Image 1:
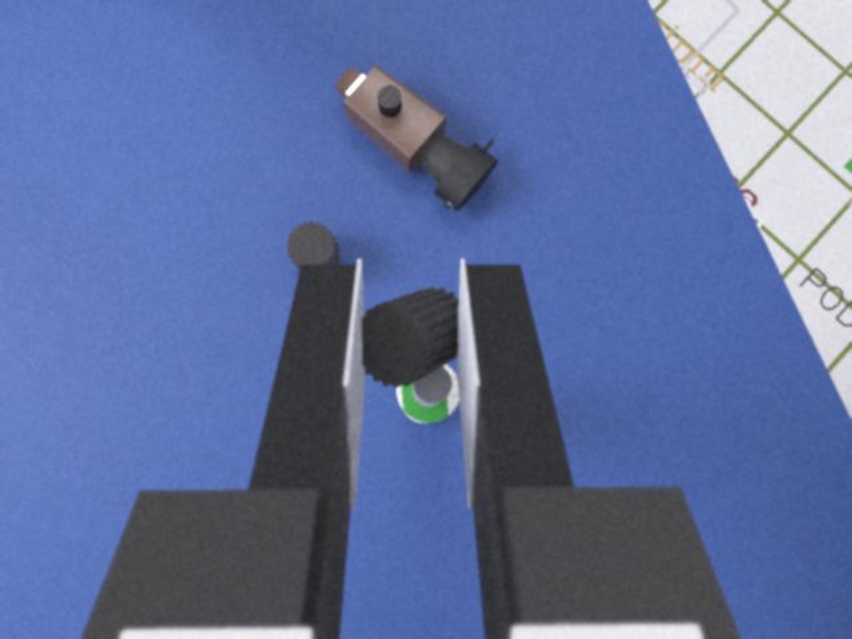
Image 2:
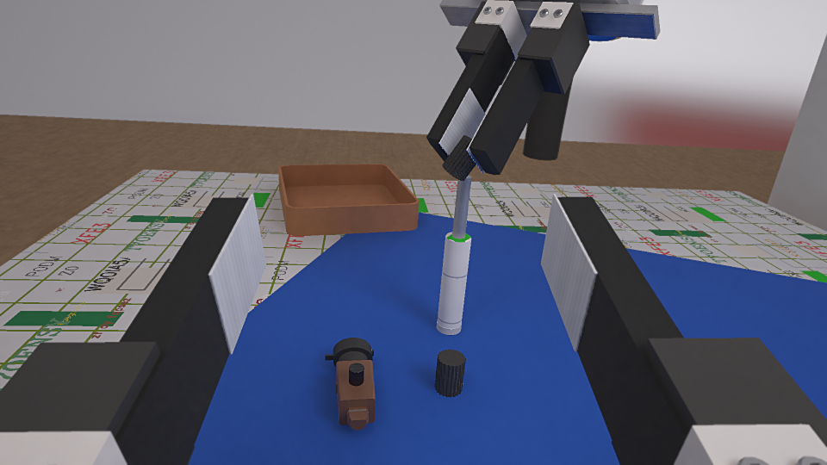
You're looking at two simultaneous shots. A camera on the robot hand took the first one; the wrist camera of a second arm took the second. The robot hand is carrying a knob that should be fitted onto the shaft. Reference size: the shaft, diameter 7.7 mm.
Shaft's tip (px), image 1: (432, 383)
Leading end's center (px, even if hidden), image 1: (436, 325)
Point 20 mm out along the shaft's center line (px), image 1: (435, 377)
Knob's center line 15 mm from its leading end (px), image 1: (403, 340)
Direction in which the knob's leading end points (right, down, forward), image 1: [0.40, -0.17, 0.90]
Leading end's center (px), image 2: (453, 172)
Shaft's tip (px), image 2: (465, 176)
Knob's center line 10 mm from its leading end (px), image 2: (463, 158)
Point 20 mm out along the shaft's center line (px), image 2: (468, 141)
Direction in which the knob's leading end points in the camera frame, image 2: [-0.56, 0.74, 0.37]
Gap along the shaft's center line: 3.9 mm
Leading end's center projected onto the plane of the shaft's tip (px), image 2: (452, 179)
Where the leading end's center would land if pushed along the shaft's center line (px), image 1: (435, 327)
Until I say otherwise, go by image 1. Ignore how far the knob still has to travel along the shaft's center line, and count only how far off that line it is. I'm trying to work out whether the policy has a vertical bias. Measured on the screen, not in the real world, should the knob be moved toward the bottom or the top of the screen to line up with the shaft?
Bottom
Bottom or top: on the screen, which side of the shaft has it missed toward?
top
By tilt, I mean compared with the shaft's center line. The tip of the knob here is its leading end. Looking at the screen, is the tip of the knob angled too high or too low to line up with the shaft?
Too high
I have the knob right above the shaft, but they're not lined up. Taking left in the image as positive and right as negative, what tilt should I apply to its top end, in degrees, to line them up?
-25°
